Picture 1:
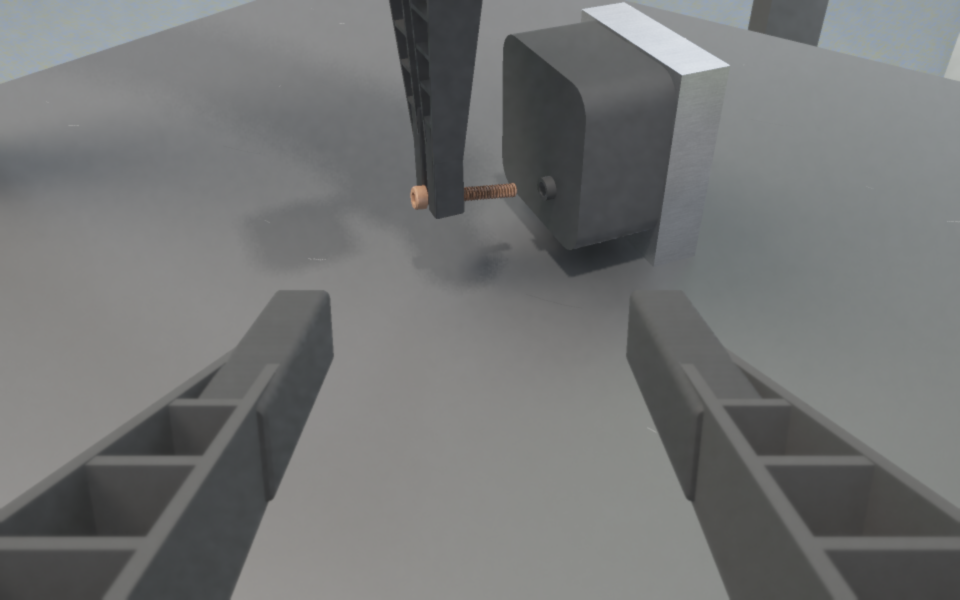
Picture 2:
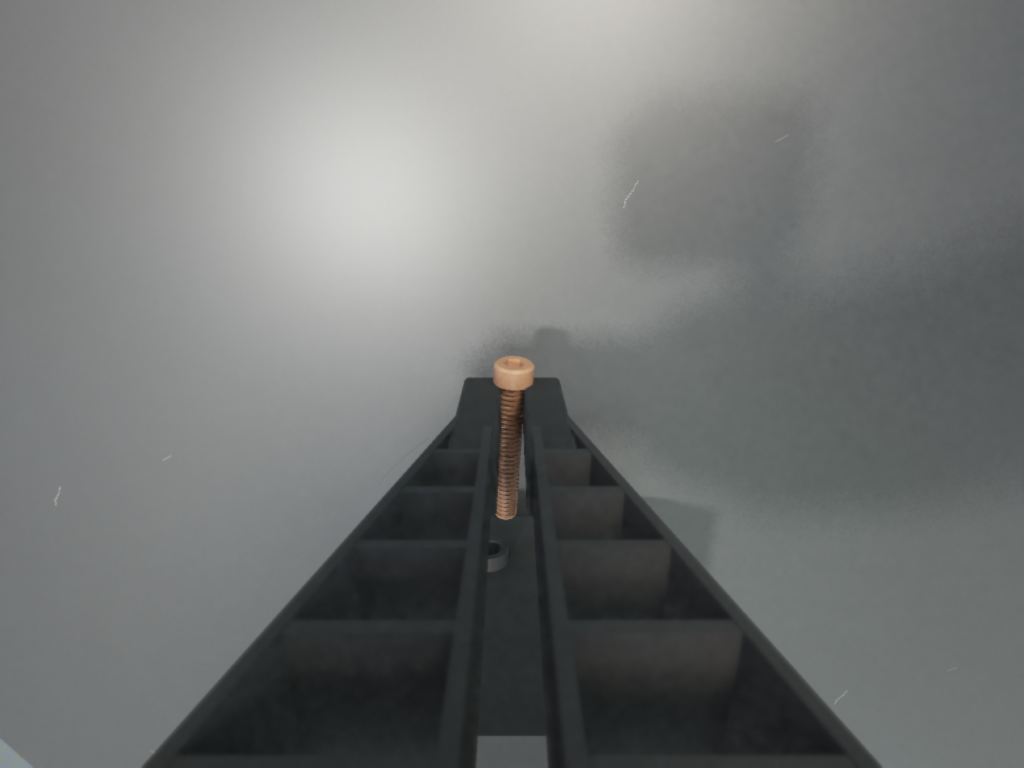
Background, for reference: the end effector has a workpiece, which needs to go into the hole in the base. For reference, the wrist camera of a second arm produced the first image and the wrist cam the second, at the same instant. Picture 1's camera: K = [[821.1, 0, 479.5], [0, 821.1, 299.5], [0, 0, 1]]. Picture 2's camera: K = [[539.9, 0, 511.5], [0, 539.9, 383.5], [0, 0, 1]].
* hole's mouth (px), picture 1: (542, 189)
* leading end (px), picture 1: (514, 190)
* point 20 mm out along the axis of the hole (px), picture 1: (498, 199)
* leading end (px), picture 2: (505, 512)
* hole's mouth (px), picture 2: (490, 547)
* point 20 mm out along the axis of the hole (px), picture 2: (489, 482)
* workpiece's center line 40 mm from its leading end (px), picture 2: (513, 376)
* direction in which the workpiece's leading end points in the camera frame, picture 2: [-0.05, 0.89, 0.44]
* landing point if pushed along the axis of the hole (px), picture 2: (505, 547)
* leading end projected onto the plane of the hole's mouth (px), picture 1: (537, 184)
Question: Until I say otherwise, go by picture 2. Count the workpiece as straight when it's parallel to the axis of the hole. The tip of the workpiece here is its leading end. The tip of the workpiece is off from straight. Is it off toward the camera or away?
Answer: away
